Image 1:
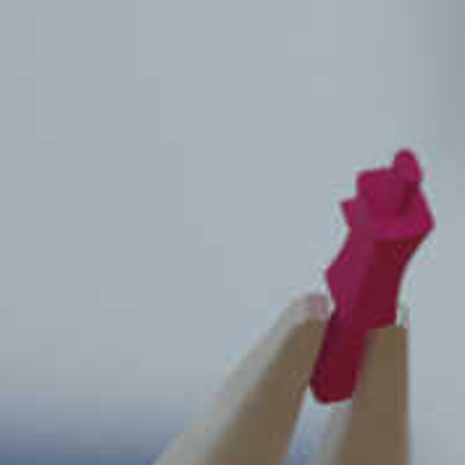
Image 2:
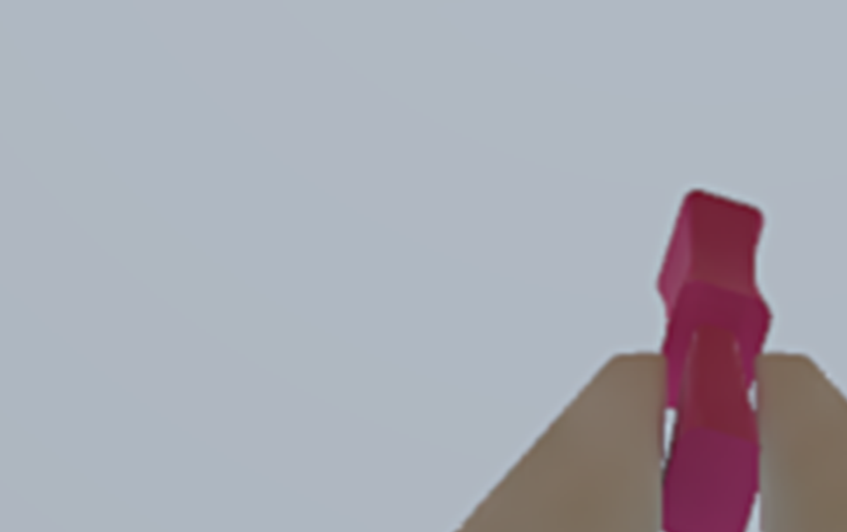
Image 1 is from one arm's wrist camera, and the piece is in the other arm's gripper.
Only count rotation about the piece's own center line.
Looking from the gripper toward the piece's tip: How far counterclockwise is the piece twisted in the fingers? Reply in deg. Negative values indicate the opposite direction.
-17
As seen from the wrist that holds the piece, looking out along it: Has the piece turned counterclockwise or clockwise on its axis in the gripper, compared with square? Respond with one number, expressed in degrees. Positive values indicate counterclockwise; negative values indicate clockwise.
-17
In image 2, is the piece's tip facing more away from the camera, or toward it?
Away
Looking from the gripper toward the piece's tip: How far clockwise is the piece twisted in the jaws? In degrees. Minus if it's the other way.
17
